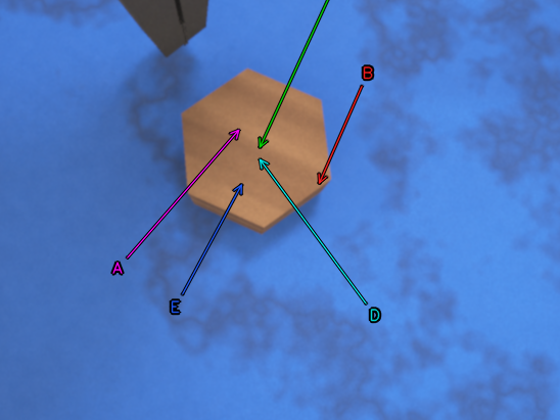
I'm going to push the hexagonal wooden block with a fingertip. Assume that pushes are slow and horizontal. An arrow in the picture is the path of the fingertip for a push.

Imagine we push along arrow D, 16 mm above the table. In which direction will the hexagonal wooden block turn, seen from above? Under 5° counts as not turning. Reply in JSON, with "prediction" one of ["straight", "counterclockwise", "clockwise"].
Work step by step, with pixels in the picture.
The push goes from (366, 303) to (260, 159).
In the picture, it goes mostly up.
The center of mass is at (254, 154).
The push's line passes through the center of mass.
Pushing up, through the center of mass, slides it with almost no turn.
Answer: {"prediction": "straight"}
